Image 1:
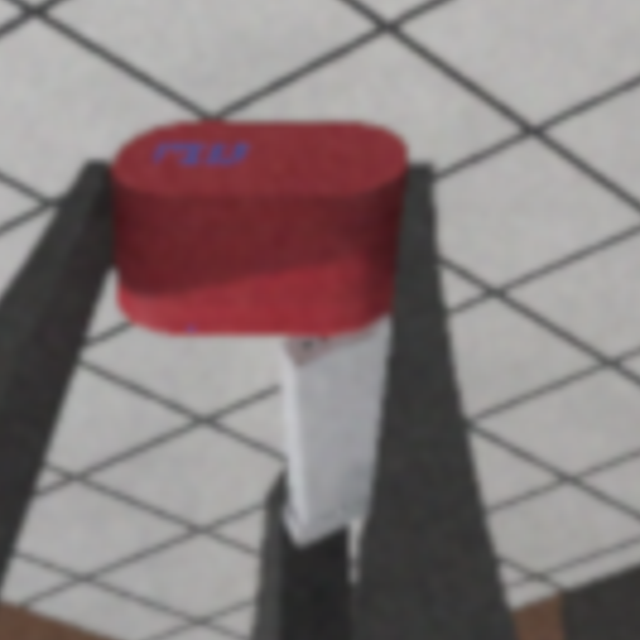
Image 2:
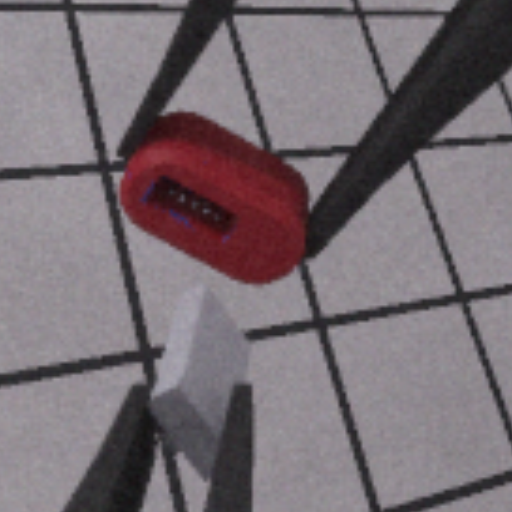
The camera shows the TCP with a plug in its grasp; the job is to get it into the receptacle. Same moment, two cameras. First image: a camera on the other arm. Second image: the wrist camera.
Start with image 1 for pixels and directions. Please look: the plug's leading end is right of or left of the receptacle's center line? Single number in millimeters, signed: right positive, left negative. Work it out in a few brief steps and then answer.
Leading end at (341, 331), receptacle at (229, 304)
Gap along the axis ≈ 9.1 mm
Pushed straight in, it lands at (341, 254)
Its miss has a component of 113.3 px right
Scale that way ≈ 9.64 px/mm
Offset = 113.3 / 9.64 = 11.8 mm
Final answer: 11.8

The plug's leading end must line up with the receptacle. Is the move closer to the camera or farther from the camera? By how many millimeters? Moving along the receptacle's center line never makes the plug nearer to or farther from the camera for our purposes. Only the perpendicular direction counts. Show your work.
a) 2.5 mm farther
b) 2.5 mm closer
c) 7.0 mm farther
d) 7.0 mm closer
Image 1: leading end at (341, 331), receptacle at (229, 304)
Image 2: leading end at (216, 320), receptacle at (192, 209)
Let g be the gap along the axis, d the offset away from image 1's camera, and s the offset to the right in image 1
s ≈ 11.7 mm
In image 1 it looks 3.9 mm out along the axis: 0.83 g - 0.56 d + 0.02 s = 3.9
In image 2 it looks 14.1 mm out along the axis: 0.46 g + 0.81 d + 0.36 s = 14.1
Solving: g = 9.1 mm, d = 7.0 mm
Final answer: d

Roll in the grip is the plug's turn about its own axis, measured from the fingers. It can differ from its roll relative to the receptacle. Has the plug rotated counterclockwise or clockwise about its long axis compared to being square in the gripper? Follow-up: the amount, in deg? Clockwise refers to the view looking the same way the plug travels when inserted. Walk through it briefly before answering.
Across its leading end, its midline runs from (285, 353) to (396, 309)
Square in the fingers, that would run from (303, 369) to (377, 295)
So it's rolled about 30° counterclockwise
Final answer: Counterclockwise, 30°

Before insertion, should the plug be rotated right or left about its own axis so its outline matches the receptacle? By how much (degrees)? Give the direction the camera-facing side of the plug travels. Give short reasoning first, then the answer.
Across its leading end, its midline runs from (285, 353) to (396, 309)
Matched to the receptacle, that would run from (282, 333) to (401, 329)
So it's rolled about 28° right
Final answer: Left, 28°

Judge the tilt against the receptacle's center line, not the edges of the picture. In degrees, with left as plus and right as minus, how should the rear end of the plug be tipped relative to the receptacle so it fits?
+3°

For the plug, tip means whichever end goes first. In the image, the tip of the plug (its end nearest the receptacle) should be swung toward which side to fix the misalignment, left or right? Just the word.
right
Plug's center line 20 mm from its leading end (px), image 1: (351, 481)
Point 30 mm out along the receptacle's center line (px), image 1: (232, 562)
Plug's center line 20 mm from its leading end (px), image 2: (194, 418)
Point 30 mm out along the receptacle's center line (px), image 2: (158, 319)
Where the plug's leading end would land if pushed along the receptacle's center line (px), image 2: (223, 287)

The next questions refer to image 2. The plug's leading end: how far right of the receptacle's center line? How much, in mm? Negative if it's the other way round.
7.5

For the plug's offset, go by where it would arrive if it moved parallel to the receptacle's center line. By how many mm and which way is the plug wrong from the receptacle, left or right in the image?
7.5 mm right

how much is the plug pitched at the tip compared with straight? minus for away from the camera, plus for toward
+6°

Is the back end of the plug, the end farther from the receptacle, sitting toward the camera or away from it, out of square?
Away from it
